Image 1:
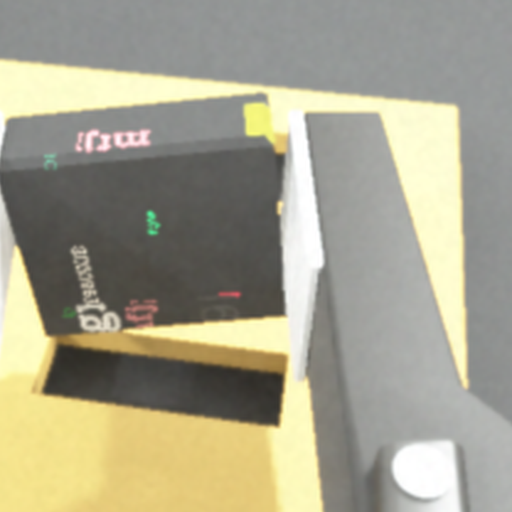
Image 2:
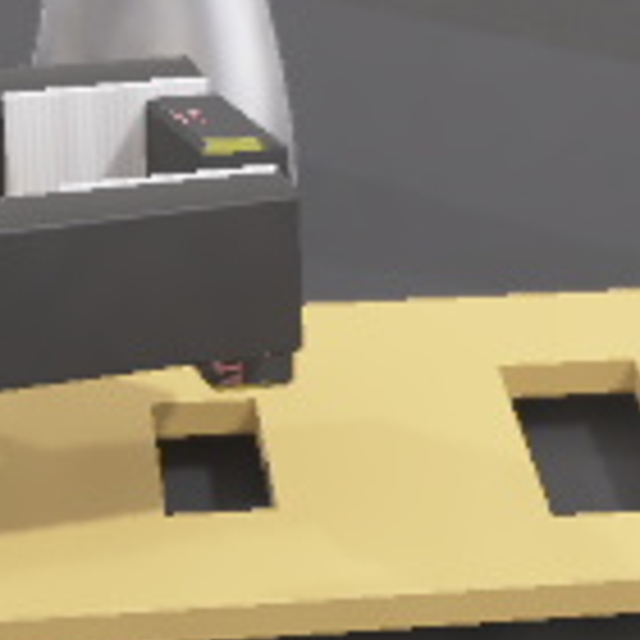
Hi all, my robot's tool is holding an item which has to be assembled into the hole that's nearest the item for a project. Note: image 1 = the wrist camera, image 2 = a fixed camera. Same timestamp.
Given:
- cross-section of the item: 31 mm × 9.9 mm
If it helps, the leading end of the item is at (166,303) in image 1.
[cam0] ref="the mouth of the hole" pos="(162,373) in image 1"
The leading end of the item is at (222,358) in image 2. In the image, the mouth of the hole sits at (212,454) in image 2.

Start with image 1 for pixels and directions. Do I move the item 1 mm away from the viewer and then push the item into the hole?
No. That move goes the wrong way. Swing the item's back end 7.0° to the right, pivoting on its leading end. Turn it 9.6° clockwise, as seen from its back end. Move the item 1 mm toward the viewer. Then push it straight in.
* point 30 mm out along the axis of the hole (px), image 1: (159,213)
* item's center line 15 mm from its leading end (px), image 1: (150,219)
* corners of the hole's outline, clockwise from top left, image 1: (54,322), (289,353), (280,428), (30,393)
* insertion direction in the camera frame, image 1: [0.00, 0.72, 0.69]
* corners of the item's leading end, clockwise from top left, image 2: (161,332), (226,327), (285,386), (216,392)
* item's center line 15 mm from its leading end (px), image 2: (217,236)
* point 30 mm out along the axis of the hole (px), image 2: (204,221)
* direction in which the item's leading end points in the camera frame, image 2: [-0.02, 0.96, 0.27]
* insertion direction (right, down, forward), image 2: [-0.05, 0.92, 0.38]
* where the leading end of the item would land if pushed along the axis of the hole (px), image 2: (225,455)
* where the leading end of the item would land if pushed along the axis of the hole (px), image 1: (167,365)
